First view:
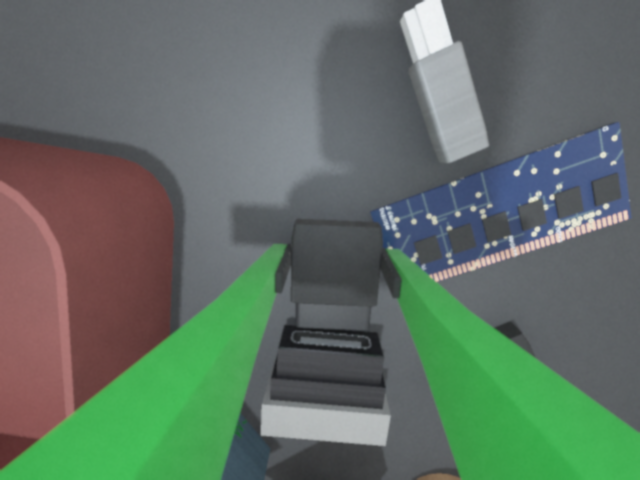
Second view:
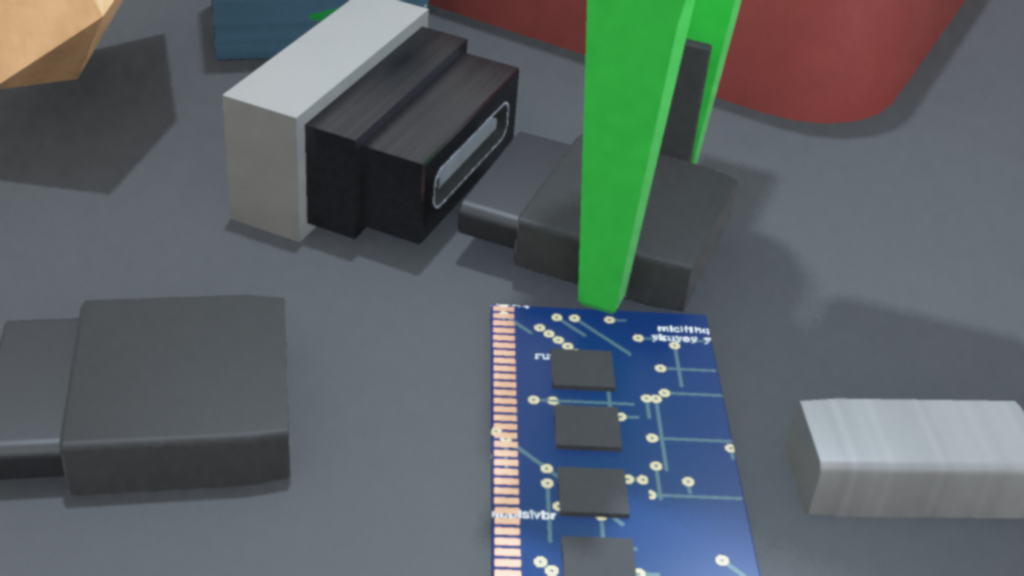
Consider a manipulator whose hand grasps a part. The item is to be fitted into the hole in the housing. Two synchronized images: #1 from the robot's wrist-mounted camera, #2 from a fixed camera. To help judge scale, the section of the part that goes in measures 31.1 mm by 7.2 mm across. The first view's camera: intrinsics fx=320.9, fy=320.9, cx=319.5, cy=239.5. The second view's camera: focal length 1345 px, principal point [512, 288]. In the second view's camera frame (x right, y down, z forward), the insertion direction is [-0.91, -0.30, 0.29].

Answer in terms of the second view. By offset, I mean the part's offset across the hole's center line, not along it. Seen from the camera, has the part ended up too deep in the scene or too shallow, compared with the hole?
Too deep
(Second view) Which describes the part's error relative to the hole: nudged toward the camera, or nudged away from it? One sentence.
It's nudged away from the camera.
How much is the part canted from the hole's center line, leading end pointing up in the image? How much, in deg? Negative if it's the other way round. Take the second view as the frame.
-1
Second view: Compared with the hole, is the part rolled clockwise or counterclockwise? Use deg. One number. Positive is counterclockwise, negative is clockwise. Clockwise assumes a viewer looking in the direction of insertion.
0
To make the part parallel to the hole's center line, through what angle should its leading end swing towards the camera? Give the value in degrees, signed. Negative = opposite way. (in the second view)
-2
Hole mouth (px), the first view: [331, 339]
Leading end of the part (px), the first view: [332, 324]
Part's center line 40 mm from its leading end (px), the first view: [337, 233]
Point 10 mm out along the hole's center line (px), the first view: [333, 317]
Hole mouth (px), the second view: [472, 153]
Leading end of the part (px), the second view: [490, 180]
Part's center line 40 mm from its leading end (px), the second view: [690, 237]
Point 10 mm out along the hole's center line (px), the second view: [520, 167]
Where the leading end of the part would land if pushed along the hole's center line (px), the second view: [470, 174]
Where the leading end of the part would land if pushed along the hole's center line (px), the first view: [331, 333]
